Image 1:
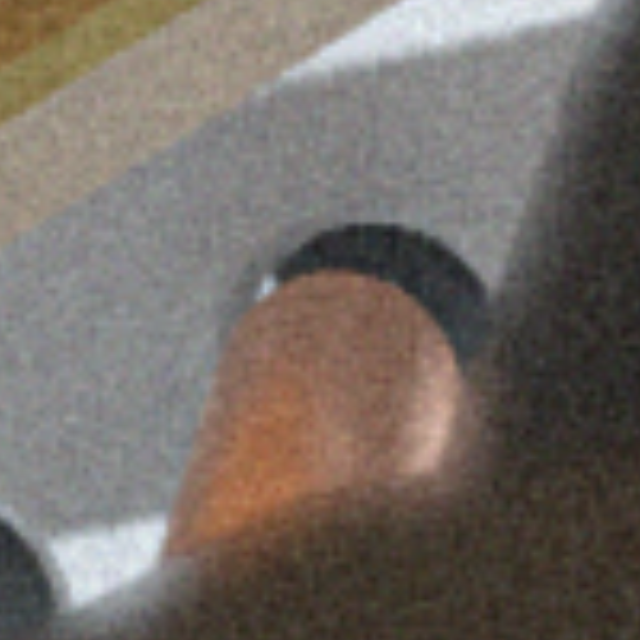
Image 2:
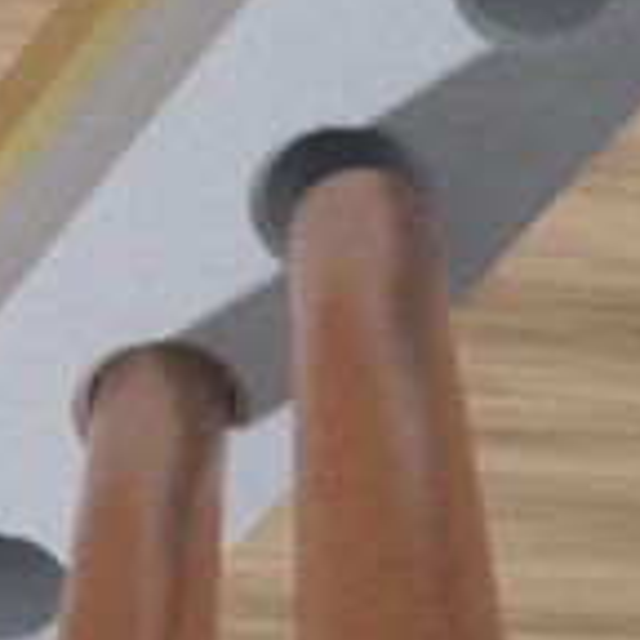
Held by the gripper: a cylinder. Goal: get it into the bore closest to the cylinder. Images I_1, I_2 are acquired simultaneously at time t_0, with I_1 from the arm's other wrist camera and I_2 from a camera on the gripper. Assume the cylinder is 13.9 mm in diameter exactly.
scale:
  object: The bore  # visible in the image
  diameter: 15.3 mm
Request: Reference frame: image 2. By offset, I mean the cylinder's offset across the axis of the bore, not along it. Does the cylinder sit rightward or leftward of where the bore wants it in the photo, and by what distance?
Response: Rightward, 1.7 mm
